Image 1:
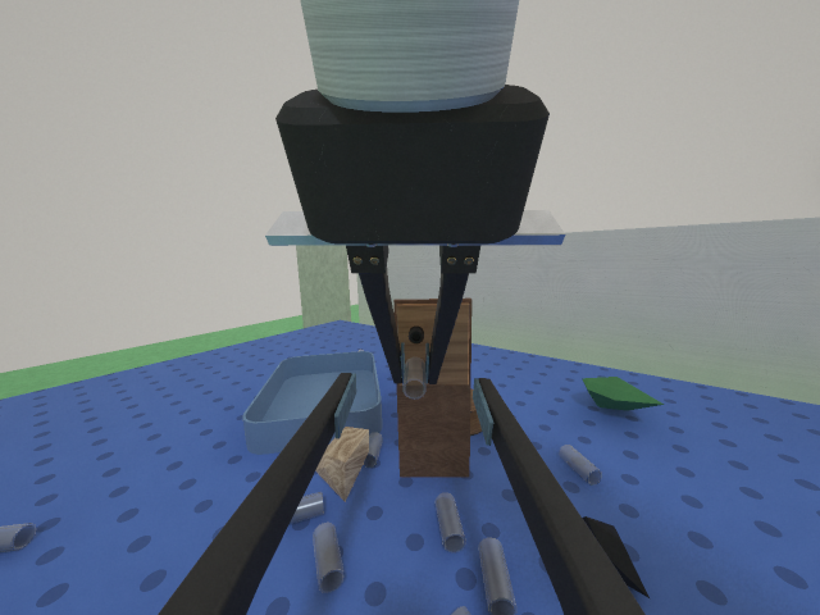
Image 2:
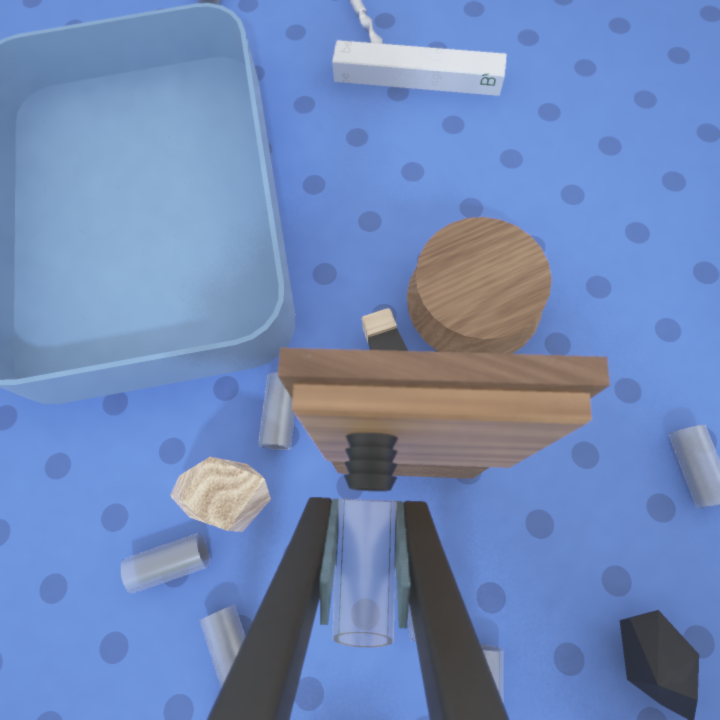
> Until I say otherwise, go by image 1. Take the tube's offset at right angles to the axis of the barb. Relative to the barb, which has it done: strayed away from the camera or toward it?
away
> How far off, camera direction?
22.9 mm too far from the camera.
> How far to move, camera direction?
22.9 mm toward the camera.
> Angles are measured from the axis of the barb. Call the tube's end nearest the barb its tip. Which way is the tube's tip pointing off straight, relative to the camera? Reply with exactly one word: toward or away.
toward
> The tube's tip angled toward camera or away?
toward
